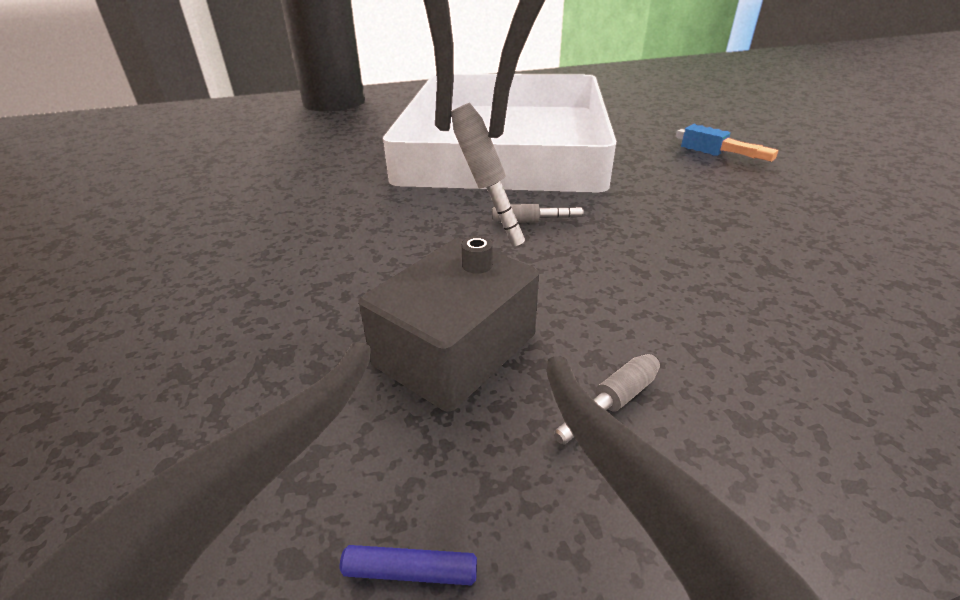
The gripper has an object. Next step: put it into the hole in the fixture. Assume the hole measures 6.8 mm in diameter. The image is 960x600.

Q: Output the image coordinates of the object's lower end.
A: [519, 244]

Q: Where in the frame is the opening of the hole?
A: [476, 243]

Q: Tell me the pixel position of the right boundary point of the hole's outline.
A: [484, 243]

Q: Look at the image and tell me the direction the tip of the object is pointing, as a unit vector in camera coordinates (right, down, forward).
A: [0.40, 0.82, 0.40]

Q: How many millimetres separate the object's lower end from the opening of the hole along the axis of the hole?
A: 2.5 mm

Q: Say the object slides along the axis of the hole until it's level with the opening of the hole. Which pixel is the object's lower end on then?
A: [518, 249]

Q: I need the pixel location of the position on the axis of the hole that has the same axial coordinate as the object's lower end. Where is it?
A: [476, 238]

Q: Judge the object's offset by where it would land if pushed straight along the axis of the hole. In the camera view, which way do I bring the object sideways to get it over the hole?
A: To the left

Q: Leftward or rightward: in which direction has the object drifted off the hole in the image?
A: Rightward

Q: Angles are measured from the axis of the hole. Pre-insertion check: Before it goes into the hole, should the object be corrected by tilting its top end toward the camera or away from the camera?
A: Its top end should be tilted 9° toward the camera.

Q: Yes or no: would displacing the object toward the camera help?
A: No

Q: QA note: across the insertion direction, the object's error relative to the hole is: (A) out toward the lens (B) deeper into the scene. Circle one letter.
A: A
